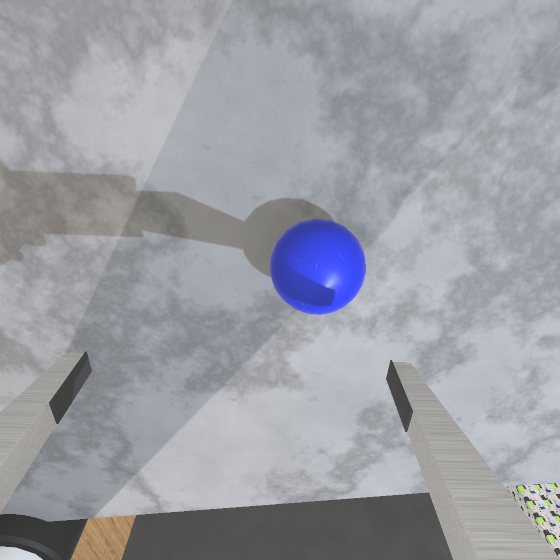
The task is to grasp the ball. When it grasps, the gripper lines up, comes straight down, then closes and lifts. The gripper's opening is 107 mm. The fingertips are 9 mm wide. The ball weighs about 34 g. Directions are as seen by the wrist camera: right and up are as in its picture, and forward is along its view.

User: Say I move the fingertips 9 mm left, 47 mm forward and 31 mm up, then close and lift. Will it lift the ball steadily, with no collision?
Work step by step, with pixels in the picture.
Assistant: Open fingertips: [120, 275] and [340, 283]
Their height above the table: 31 mm
Way in: a finger hits the ball at [346, 289].
Answer: No.

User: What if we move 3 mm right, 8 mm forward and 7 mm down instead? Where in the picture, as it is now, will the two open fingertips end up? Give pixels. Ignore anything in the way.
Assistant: [109, 375] and [390, 382]

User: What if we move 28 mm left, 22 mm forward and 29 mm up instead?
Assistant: [49, 280] and [305, 288]

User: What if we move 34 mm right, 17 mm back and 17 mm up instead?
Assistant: [171, 318] and [511, 328]

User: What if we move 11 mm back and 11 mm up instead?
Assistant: [71, 335] and [397, 344]

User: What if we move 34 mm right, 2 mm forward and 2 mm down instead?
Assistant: [186, 365] and [479, 373]

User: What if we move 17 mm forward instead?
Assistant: [111, 351] and [375, 359]
